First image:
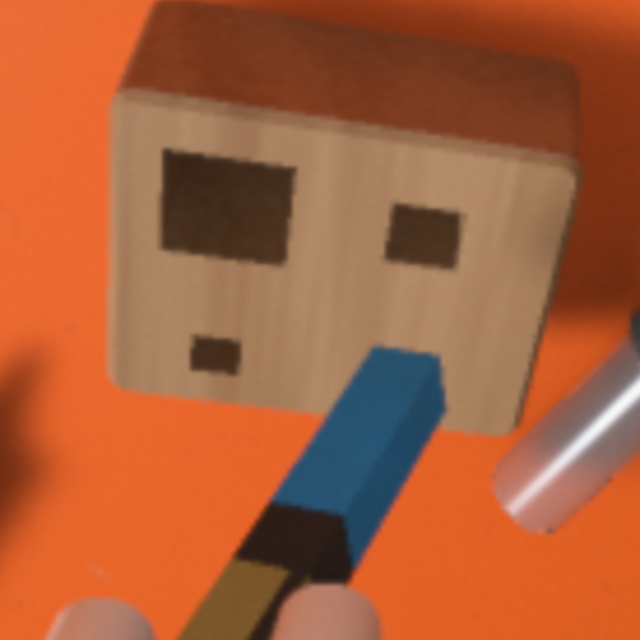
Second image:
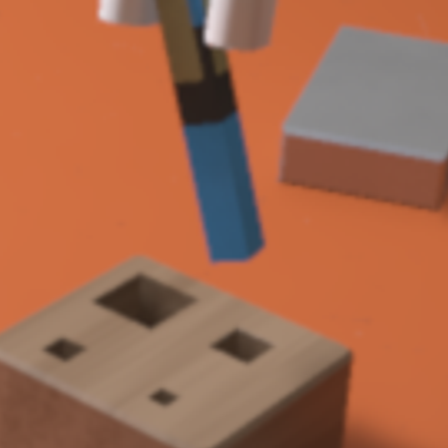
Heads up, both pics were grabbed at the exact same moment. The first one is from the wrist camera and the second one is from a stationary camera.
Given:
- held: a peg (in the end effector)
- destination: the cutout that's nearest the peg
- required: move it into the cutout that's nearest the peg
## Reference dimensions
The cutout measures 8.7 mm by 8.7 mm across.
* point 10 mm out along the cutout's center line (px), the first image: (421, 293)

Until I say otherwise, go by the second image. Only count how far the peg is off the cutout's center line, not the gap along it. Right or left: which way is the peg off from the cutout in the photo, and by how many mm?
Left, 2.0 mm

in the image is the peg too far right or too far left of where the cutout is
too far left
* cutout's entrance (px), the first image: (426, 238)
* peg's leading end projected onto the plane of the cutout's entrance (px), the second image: (231, 352)
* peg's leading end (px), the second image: (238, 254)
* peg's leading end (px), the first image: (410, 378)
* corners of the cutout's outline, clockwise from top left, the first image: (394, 203), (468, 214), (456, 271), (384, 261)
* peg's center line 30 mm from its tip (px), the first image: (286, 579)

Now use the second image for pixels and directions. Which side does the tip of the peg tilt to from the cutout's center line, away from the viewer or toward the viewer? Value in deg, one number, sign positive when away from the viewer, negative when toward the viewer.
-11.5

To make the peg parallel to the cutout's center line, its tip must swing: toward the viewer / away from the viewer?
away

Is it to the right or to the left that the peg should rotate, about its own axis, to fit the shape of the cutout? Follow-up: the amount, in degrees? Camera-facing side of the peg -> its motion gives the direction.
left, 15.0°

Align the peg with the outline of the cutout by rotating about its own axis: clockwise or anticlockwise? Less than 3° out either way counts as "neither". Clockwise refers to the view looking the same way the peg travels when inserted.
clockwise
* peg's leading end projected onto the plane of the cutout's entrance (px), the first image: (420, 259)
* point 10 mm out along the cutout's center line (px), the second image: (246, 298)
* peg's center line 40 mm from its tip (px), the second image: (191, 27)

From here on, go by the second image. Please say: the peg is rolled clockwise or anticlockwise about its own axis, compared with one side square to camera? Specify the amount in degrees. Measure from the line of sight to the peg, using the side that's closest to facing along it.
Hard to tell from this view: probably between 39.0° clockwise and 4.0° clockwise. A closer look or another angle would help.
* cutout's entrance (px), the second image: (242, 345)

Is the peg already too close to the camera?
Yes

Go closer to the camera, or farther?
Farther.
